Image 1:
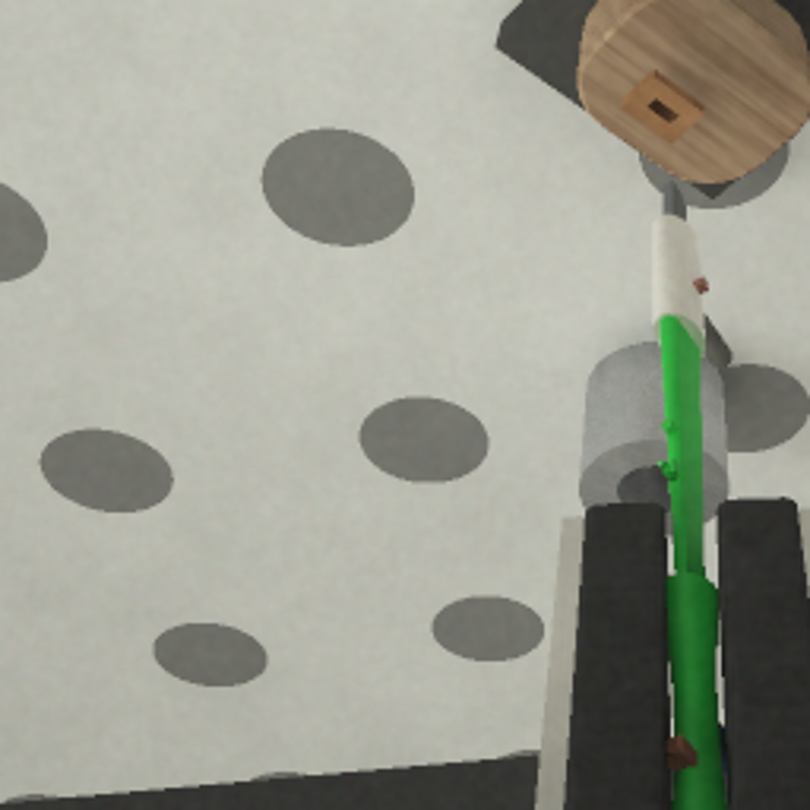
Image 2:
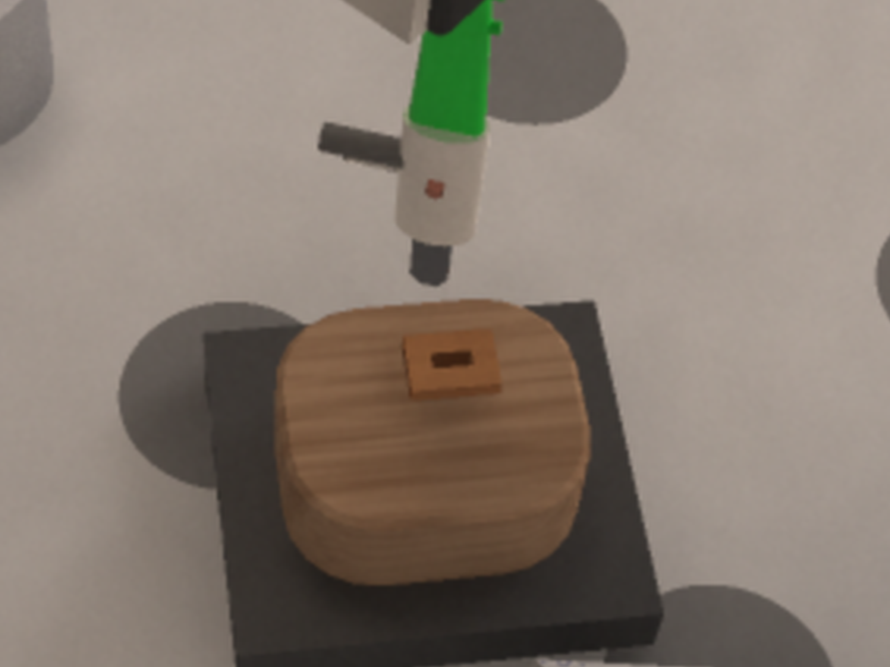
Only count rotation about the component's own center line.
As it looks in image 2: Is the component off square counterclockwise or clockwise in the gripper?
counterclockwise
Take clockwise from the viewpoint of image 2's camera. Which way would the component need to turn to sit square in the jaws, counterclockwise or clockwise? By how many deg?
clockwise, 26.1 deg
